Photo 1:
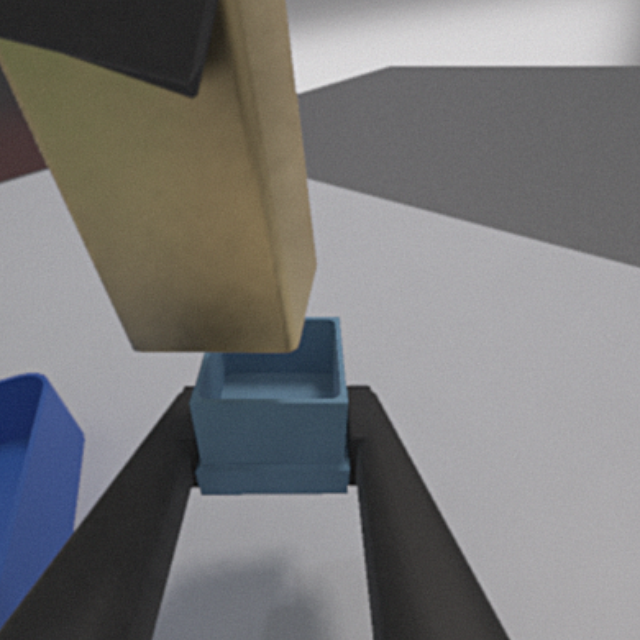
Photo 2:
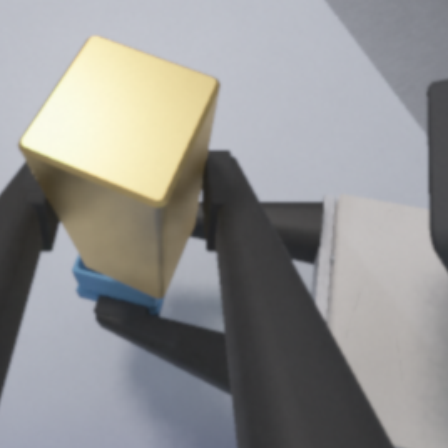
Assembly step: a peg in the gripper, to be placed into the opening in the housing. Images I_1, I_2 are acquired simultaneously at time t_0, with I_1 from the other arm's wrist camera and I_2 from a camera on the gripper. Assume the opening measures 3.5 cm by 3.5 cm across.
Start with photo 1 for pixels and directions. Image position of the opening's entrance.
(273, 354)

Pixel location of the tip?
(233, 306)

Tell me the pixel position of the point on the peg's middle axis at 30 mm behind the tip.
(199, 174)

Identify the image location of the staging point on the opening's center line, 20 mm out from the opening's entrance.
(270, 290)

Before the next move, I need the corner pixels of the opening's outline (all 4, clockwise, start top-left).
(218, 318), (335, 319), (341, 398), (196, 399)

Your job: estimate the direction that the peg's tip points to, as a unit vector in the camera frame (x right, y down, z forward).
[0.09, 0.76, 0.64]

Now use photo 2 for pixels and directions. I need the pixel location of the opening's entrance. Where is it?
(126, 241)

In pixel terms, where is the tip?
(141, 242)

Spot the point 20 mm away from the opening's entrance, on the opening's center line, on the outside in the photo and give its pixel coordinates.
(122, 222)

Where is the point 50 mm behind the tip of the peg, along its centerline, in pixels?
(135, 198)

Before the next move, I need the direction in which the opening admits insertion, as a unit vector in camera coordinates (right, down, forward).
[-0.01, 0.61, 0.79]

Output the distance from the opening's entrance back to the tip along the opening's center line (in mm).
22.1 mm

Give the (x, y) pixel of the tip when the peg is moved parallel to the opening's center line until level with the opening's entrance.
(143, 262)

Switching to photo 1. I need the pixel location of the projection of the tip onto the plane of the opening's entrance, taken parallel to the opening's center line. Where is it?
(242, 380)

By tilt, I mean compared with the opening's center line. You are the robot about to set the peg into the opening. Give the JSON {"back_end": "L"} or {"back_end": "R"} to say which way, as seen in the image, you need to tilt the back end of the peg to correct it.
{"back_end": "R"}

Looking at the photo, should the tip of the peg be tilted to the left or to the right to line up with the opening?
To the left.

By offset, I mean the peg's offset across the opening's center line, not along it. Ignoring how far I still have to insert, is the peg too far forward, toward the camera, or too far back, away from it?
It's too far forward.

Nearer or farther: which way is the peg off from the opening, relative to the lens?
Nearer

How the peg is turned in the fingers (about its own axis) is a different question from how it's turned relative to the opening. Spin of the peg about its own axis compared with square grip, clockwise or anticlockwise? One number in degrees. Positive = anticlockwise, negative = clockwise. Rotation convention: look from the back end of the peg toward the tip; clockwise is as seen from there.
-23

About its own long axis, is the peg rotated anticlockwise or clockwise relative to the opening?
clockwise

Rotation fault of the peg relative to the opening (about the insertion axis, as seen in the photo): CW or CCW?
CW

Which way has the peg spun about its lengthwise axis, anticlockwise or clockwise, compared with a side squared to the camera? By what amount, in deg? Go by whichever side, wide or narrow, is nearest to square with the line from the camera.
clockwise, 23 degrees

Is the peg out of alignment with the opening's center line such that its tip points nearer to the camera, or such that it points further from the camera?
further

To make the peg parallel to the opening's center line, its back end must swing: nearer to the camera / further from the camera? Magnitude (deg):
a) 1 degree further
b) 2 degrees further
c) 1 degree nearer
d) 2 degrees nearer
b
